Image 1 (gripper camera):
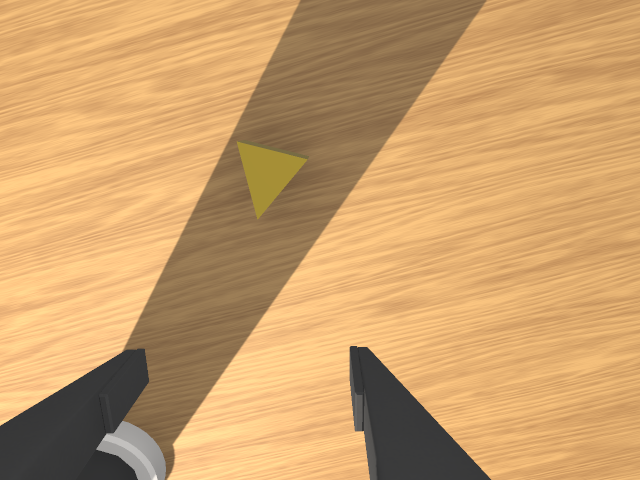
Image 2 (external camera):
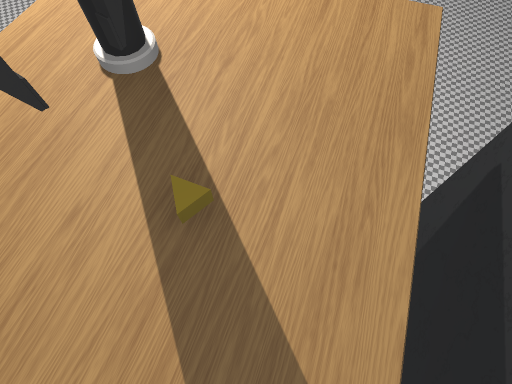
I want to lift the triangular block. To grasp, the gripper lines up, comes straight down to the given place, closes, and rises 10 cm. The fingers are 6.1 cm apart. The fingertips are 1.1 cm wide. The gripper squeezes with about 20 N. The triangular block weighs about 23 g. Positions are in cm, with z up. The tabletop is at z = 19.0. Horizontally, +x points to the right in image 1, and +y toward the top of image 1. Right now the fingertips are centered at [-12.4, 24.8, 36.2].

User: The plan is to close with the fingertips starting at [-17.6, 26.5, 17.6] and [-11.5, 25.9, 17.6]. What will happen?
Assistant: A finger hits the table on the way in.
